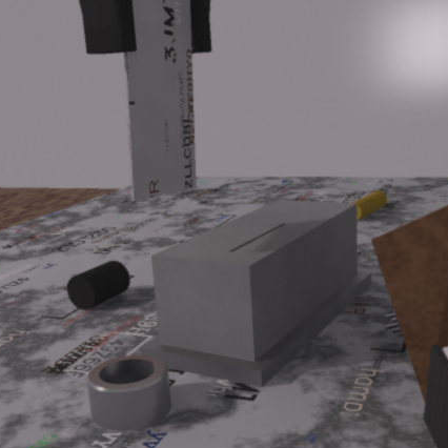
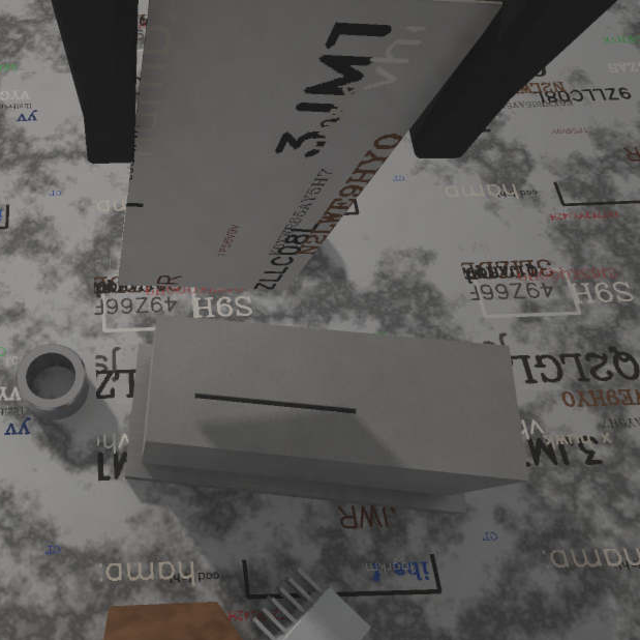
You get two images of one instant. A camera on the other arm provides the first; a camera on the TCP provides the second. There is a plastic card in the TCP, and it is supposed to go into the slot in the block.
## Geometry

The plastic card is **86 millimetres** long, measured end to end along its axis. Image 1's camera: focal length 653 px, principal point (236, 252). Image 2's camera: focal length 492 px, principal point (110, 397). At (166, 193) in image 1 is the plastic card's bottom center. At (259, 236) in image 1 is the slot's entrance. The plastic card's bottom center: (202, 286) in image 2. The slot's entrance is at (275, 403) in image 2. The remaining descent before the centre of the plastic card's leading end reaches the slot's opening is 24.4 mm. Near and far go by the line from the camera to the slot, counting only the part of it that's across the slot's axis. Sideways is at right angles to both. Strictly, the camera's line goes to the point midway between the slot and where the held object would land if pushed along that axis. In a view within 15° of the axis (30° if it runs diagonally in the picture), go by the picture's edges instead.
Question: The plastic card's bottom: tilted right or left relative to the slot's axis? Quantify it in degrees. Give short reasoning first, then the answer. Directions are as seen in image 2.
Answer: Bottom at (202, 286)
50 mm back along its center line: (253, 170)
If it were straight, that would be at (236, 168)
The difference has a component of 15.1 px right
At about 4.5 px/mm, that's 15.1 / 4.5 = 3.4 mm
Its tail end leans asin(3.4 / 50) = 4° that way, so its bottom points left
Answer: Left, 4°
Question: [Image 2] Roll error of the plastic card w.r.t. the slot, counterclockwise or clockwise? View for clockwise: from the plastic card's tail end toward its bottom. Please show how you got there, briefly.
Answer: Across its bottom, its midline runs from (121, 284) to (281, 288)
Matched to the slot, that would run from (121, 276) to (282, 296)
So it's rolled about 6° counterclockwise
Answer: Counterclockwise
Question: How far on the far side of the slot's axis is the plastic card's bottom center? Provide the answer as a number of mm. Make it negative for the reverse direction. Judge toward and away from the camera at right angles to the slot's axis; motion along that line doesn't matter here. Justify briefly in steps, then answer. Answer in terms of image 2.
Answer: Image 2: bottom at (202, 286), slot at (275, 403)
Image 1: bottom at (166, 193), slot at (259, 236)
Let g be the gap along the axis, d the offset away from image 2's camera, and s the offset to the right in image 2
s ≈ -39.1 mm
In image 2 it looks 11.8 mm out along the axis: 0.41 g + 0.88 d + 0.25 s = 11.8
In image 1 it looks 20.4 mm out along the axis: 0.97 g + 0.19 d + 0.15 s = 20.4
Solving: g = 24.5 mm, d = 13.1 mm
Answer: 13.1
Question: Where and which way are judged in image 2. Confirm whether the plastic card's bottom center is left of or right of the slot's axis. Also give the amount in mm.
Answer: Left, 39.1 mm
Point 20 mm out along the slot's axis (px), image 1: (257, 193)
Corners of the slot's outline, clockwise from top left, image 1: (229, 251), (283, 223), (286, 223), (232, 251)
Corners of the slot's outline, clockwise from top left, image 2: (197, 393), (354, 408), (354, 413), (197, 397)
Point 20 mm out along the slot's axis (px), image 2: (294, 384)
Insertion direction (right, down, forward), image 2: [0.03, 0.31, 0.95]
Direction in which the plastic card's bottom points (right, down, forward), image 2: [-0.05, 0.30, 0.95]
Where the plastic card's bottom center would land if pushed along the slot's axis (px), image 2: (192, 321)
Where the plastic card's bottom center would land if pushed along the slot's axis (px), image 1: (171, 248)
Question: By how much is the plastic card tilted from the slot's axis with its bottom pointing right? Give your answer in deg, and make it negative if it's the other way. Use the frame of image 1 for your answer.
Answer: -2
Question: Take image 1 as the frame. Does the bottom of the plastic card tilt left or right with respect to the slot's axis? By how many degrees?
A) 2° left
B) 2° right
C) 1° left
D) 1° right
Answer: A
